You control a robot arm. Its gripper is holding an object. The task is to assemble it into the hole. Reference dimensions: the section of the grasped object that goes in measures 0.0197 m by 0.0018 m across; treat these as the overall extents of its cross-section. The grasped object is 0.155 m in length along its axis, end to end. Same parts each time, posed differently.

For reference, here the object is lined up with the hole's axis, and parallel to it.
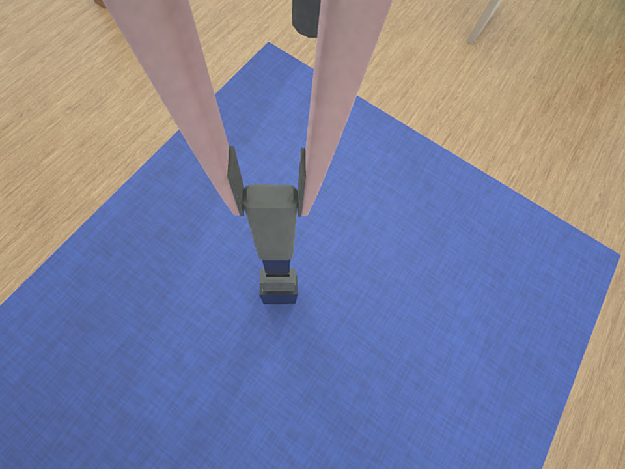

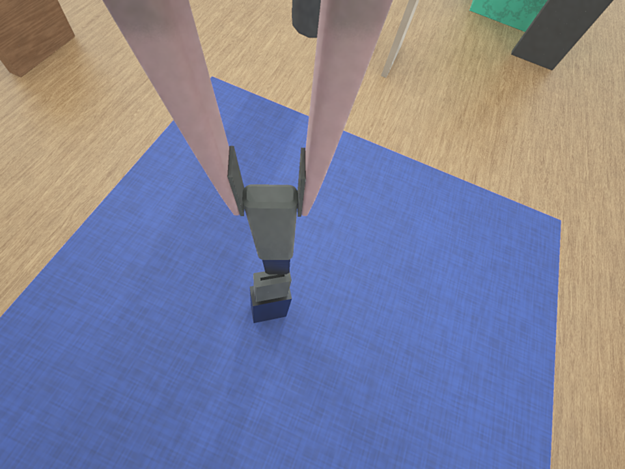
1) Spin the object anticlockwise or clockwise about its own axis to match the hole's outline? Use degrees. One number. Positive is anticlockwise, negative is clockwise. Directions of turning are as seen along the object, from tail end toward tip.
11.4

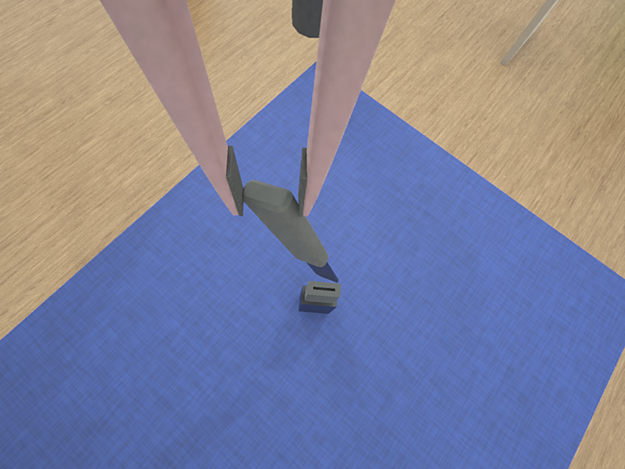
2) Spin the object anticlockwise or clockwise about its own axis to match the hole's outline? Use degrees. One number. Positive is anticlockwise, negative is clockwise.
19.0

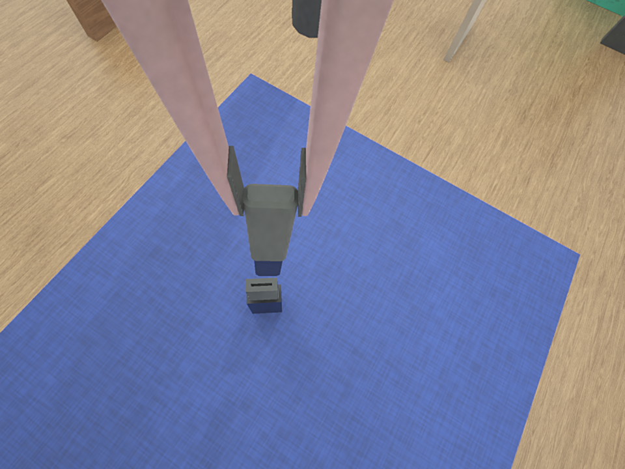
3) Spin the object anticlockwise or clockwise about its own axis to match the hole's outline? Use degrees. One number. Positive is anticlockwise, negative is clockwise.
2.3

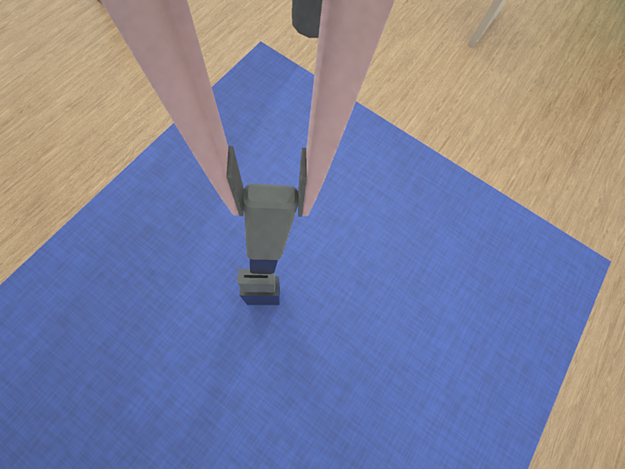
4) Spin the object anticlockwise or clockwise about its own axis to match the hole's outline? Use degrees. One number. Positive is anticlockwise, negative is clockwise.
-1.0

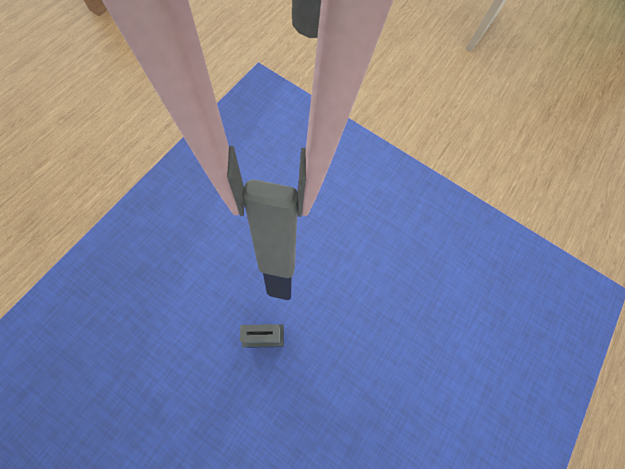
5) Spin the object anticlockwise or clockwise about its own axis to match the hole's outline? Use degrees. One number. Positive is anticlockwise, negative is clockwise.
13.3

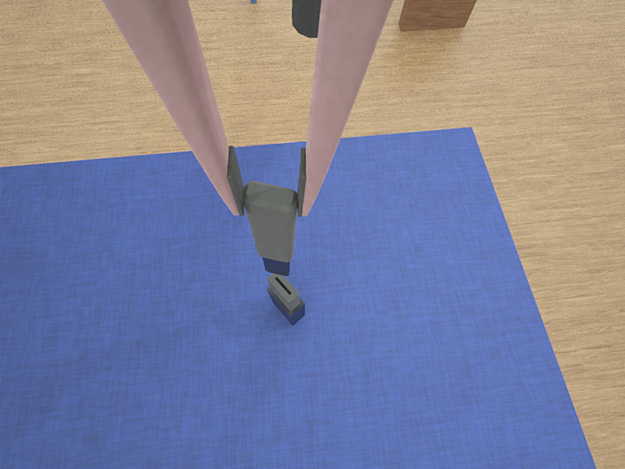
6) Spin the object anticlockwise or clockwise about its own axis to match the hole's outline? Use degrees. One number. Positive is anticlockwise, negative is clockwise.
-36.1

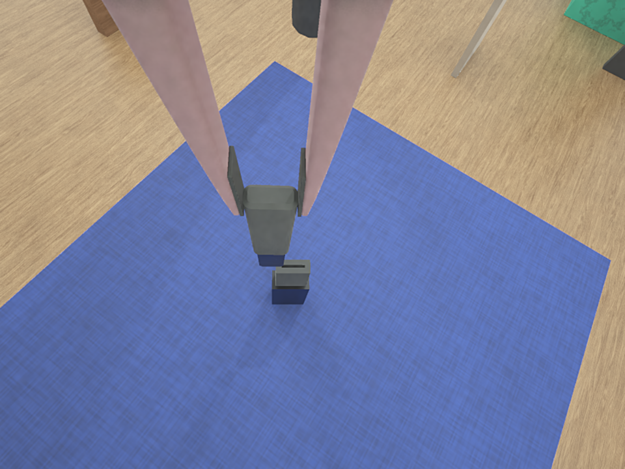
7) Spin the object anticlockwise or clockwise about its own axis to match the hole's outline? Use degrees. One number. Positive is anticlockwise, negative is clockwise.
0.0
